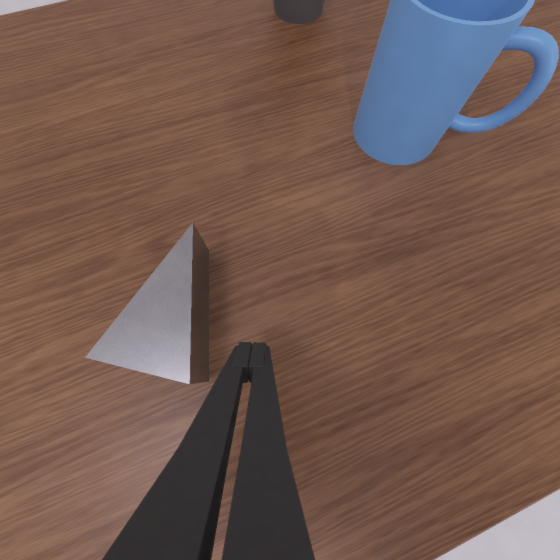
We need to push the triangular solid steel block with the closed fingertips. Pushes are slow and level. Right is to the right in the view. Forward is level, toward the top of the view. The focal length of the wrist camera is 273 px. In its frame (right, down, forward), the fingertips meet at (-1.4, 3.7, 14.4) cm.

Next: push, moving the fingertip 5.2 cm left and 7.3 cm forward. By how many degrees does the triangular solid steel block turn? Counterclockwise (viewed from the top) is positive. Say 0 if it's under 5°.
25

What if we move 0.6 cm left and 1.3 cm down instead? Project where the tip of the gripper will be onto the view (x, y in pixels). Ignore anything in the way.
(245, 351)

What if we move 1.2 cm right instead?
(274, 349)

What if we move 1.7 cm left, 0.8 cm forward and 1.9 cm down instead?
(228, 339)
